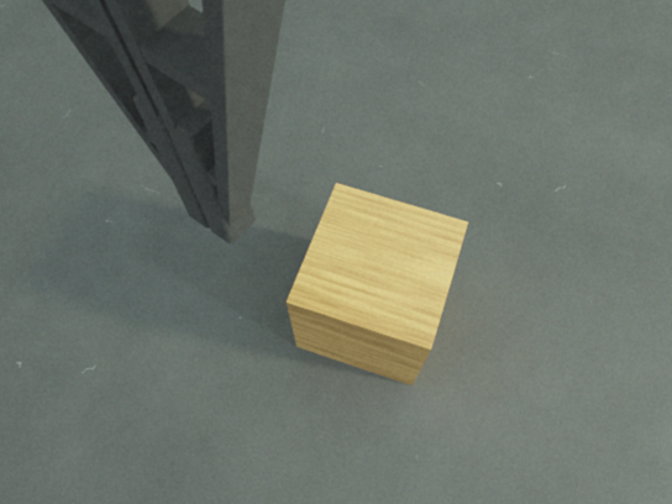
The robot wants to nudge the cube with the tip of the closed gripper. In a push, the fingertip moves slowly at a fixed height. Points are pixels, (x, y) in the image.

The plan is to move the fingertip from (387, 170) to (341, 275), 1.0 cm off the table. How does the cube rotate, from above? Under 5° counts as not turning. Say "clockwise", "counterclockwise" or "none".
counterclockwise
